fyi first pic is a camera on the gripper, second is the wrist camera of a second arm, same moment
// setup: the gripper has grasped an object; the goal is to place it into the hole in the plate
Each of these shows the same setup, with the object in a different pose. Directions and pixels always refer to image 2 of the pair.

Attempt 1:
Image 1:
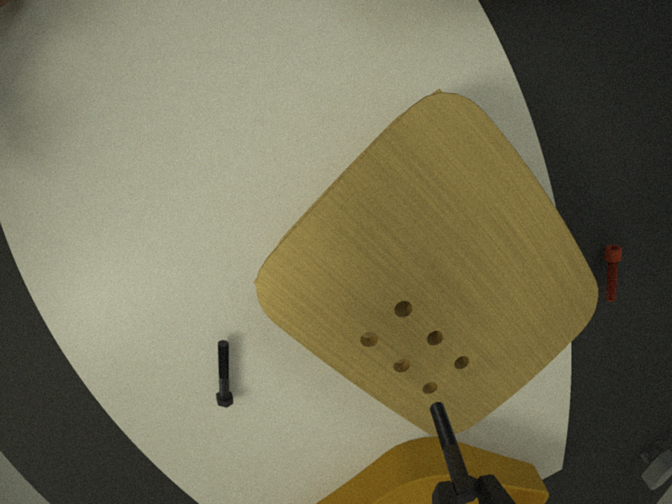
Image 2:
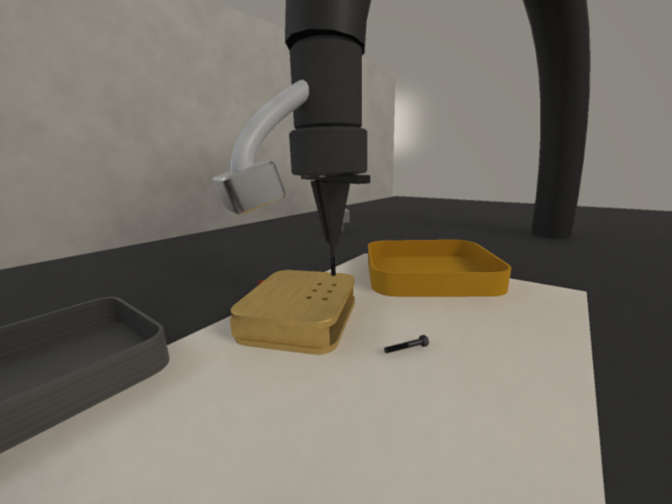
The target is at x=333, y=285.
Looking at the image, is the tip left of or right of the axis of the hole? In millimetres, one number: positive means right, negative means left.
0.0

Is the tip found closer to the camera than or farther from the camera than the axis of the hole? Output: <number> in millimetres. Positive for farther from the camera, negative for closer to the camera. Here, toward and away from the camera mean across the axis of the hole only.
0.0

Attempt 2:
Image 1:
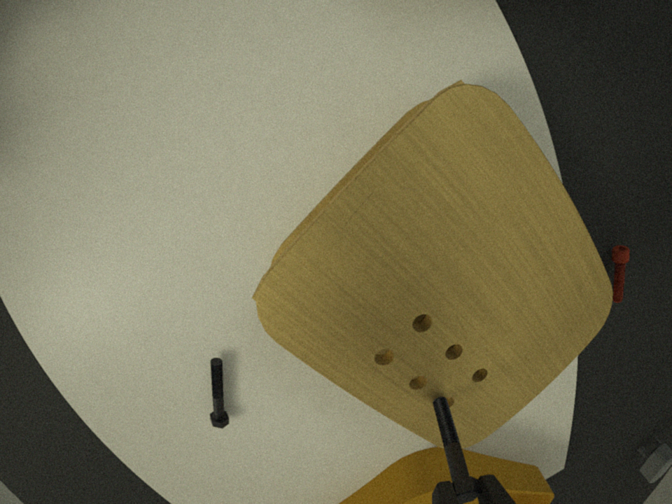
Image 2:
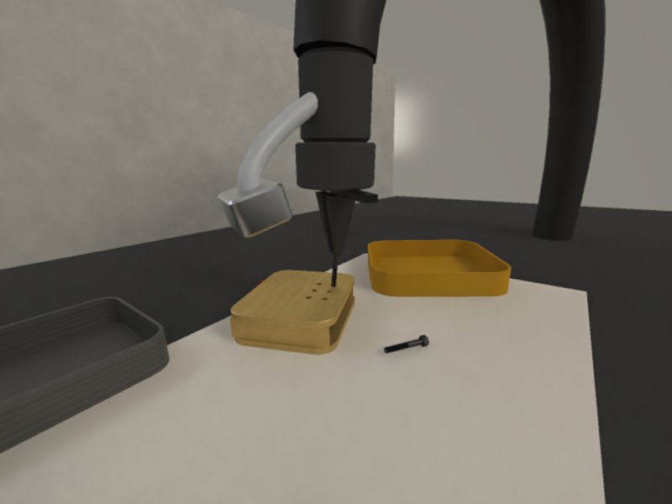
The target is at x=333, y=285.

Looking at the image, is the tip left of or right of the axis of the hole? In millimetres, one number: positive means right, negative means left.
-0.2

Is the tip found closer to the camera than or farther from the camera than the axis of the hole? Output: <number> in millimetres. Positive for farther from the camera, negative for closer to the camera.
-3.3

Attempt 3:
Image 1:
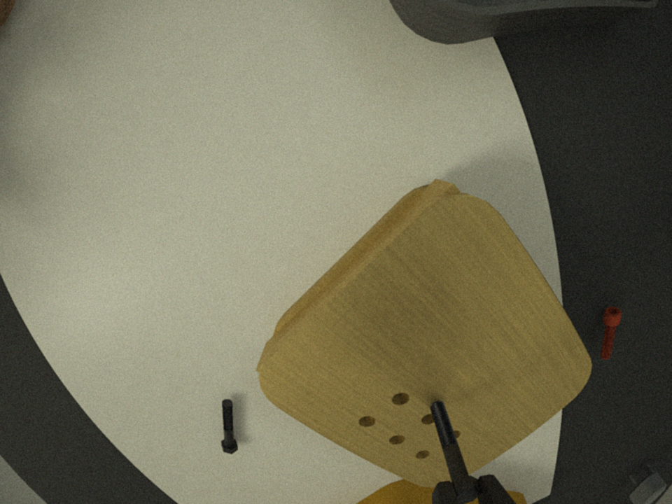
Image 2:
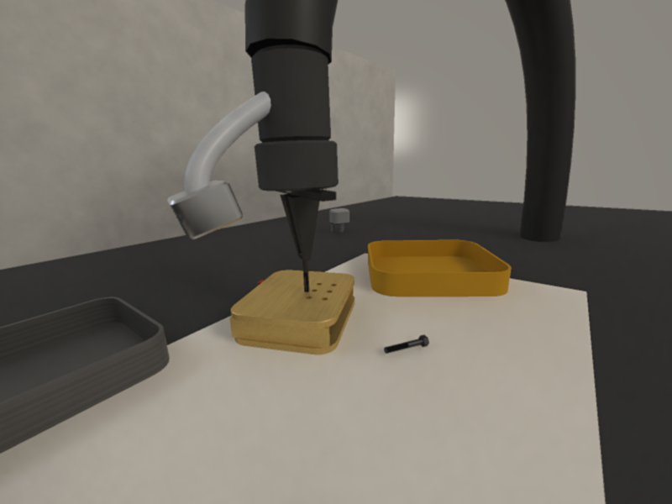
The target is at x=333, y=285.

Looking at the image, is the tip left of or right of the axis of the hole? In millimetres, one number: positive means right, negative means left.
-24.9

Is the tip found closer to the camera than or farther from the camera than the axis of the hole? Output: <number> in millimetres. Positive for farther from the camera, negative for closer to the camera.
-12.3

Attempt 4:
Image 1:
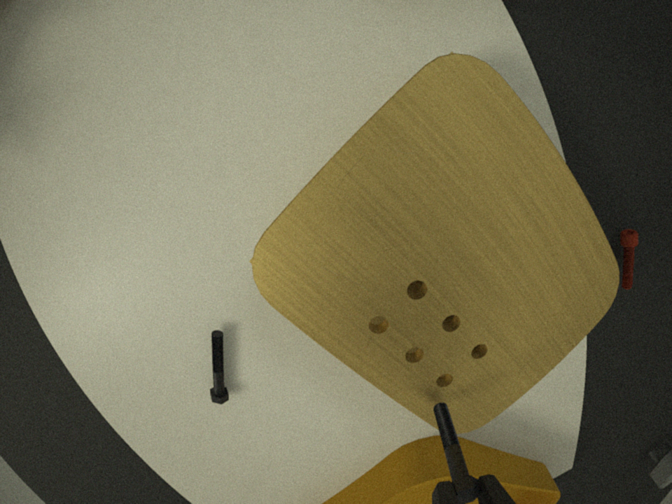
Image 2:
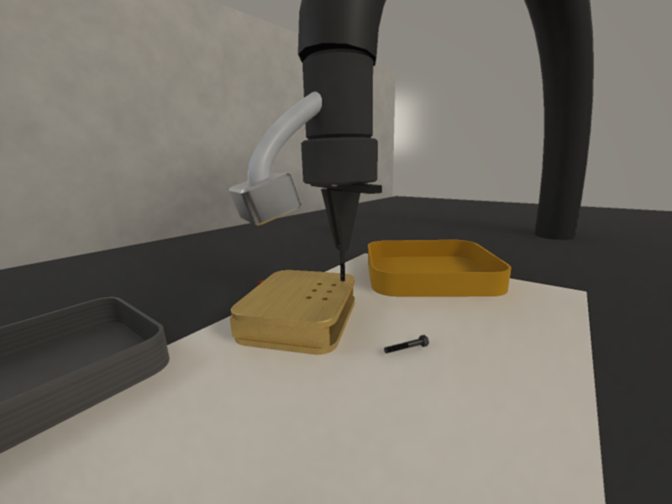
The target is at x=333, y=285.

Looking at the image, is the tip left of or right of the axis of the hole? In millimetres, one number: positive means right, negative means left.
8.7

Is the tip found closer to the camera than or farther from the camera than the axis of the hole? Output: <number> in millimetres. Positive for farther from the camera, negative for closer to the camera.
4.5
